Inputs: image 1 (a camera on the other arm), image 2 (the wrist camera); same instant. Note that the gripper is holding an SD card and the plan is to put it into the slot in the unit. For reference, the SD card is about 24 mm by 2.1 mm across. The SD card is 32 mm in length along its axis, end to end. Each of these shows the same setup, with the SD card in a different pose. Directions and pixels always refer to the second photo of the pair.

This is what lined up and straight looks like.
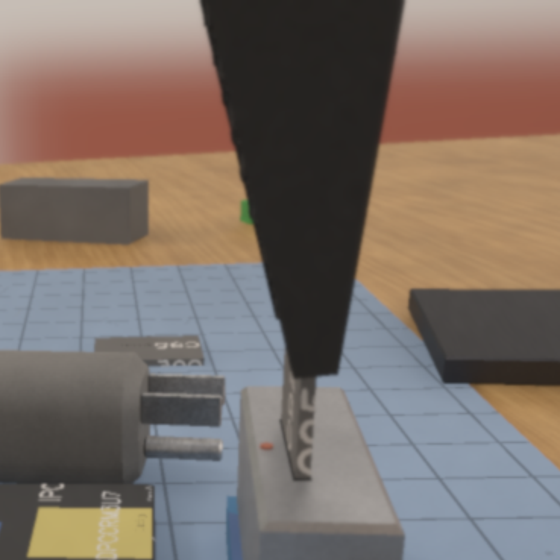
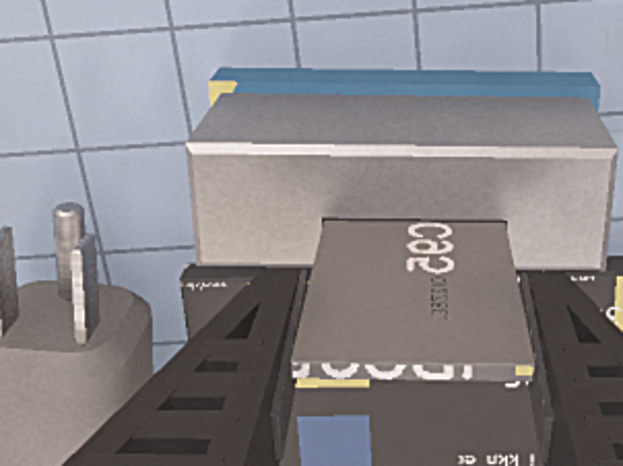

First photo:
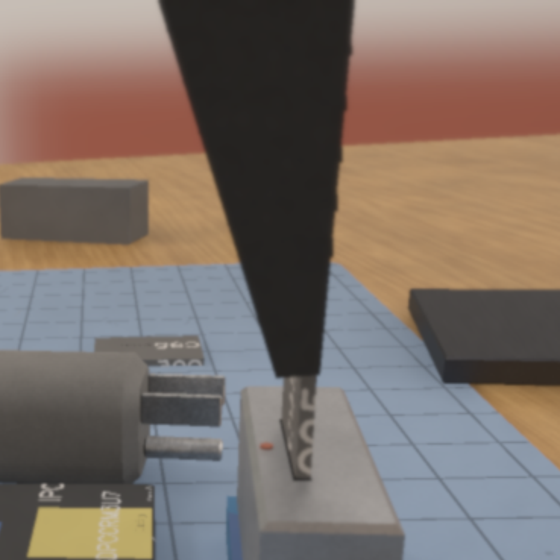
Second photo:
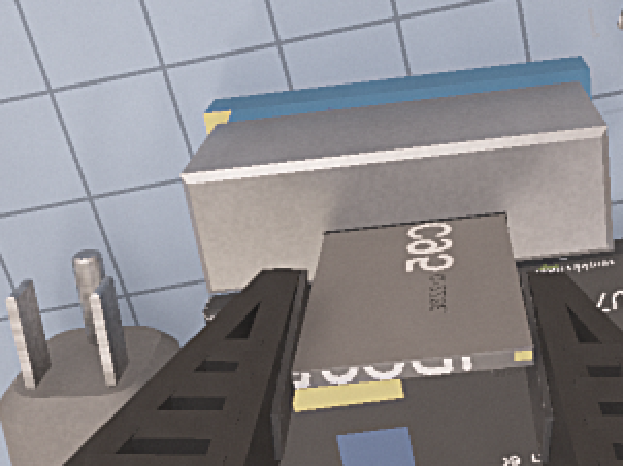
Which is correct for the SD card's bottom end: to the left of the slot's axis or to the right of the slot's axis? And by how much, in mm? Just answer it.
0.0 mm
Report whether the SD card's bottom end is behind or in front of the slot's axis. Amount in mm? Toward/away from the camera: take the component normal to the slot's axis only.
0.1 mm in front
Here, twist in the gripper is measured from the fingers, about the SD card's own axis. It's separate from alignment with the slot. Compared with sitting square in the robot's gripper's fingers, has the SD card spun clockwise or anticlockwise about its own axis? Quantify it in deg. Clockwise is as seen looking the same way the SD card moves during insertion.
8 deg anticlockwise
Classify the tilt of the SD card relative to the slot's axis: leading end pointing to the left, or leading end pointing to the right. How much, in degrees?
0 deg
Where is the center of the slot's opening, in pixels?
[415, 230]

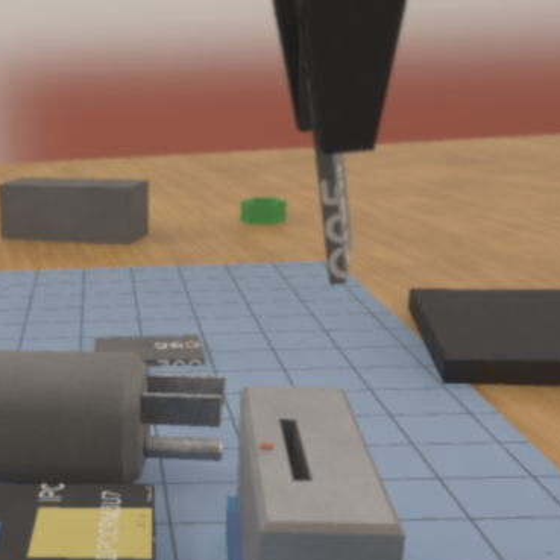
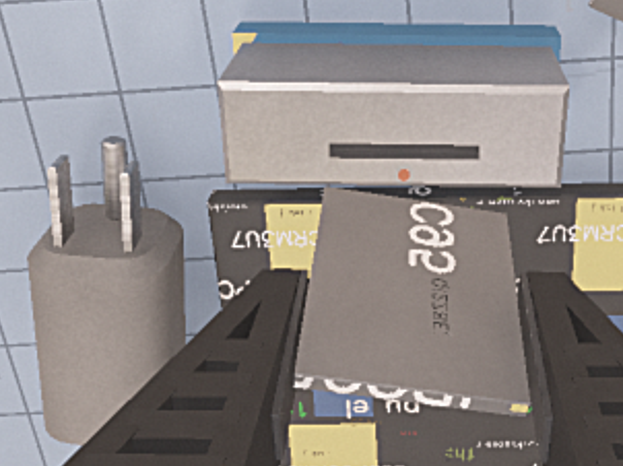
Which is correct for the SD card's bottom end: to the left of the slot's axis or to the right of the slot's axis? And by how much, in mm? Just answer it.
1.8 mm right
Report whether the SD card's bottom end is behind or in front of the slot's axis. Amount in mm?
4.8 mm in front
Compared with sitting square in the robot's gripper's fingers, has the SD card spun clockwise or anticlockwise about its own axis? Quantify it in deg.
10 deg clockwise
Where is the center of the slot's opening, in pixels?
[404, 151]

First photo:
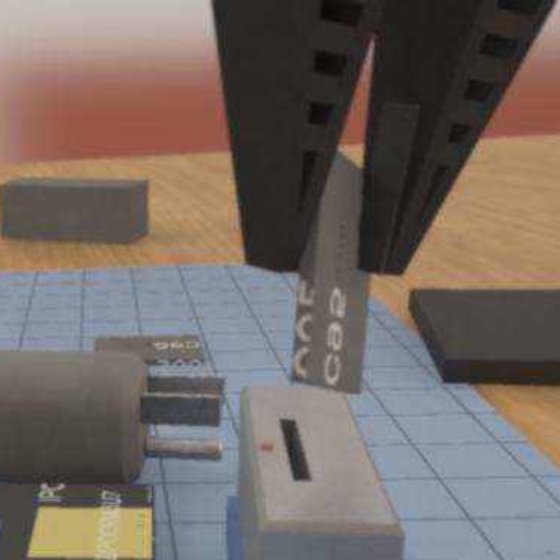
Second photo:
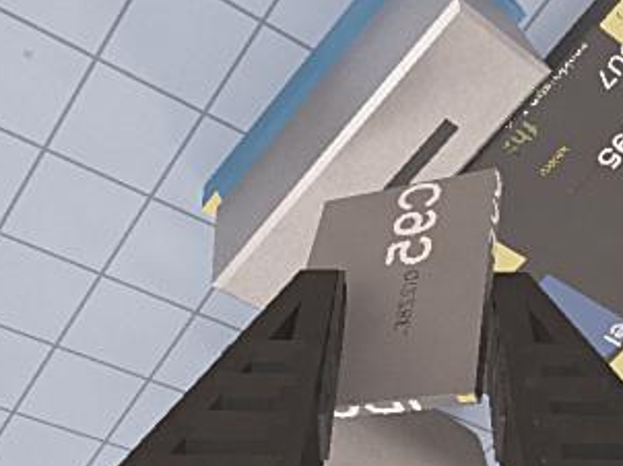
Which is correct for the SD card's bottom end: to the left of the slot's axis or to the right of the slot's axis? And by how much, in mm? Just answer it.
1.7 mm right
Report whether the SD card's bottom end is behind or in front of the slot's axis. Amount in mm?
5.7 mm in front
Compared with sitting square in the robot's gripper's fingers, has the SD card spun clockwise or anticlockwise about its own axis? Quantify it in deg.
23 deg anticlockwise
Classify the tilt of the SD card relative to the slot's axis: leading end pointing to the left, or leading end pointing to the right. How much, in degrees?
20 deg right
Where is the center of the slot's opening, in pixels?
[396, 185]

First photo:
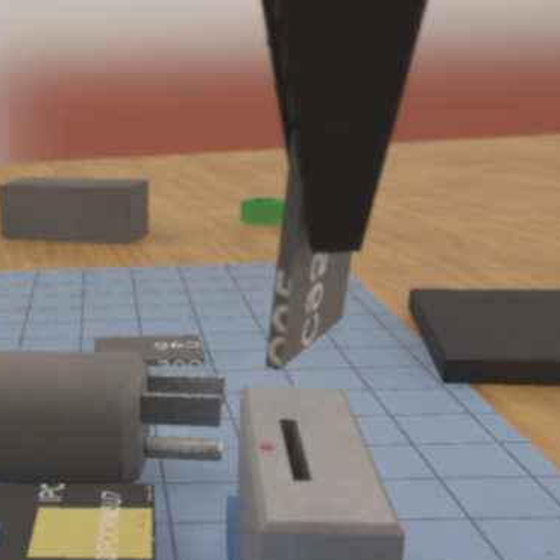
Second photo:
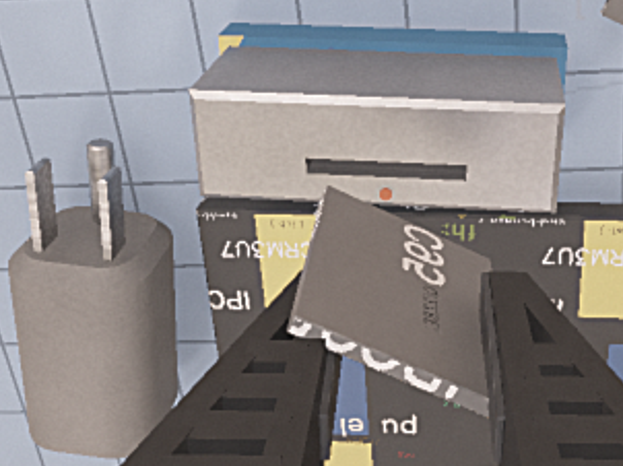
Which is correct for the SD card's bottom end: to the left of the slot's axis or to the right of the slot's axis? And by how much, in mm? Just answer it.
4.7 mm right
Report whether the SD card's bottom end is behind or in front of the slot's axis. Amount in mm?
1.1 mm in front
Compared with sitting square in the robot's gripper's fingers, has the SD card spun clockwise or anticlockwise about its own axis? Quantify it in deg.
26 deg clockwise
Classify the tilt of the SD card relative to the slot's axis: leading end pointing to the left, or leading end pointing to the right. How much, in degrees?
4 deg left
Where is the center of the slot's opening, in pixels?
[385, 169]
